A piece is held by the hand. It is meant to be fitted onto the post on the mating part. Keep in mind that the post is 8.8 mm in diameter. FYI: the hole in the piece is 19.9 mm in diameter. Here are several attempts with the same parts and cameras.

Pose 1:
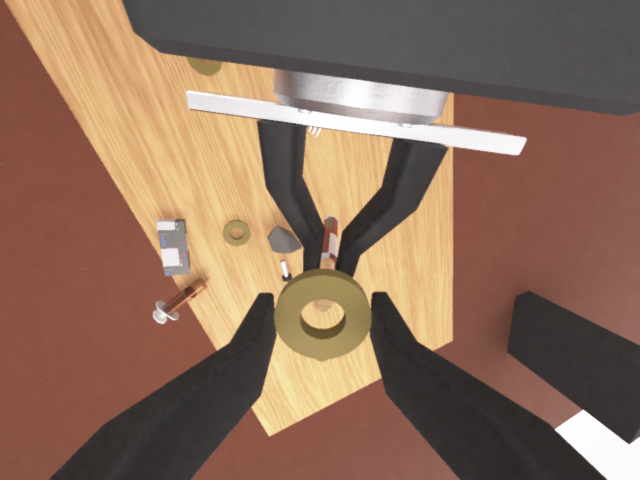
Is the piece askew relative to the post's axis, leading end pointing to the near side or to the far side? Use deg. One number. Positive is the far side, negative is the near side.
+5

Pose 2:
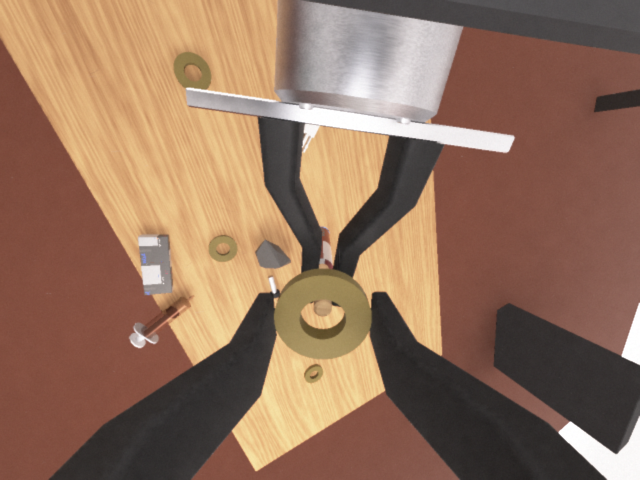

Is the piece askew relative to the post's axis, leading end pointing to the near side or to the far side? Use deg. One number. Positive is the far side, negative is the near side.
0
